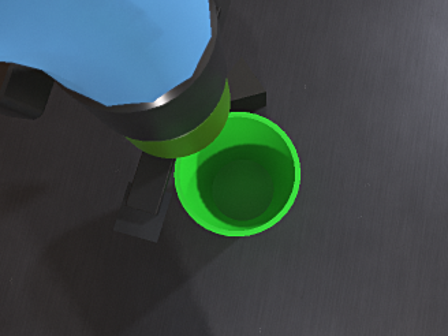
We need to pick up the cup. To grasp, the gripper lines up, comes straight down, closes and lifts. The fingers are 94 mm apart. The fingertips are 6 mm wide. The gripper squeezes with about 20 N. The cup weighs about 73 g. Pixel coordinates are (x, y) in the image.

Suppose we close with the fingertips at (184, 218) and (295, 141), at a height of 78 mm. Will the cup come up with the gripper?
Yes
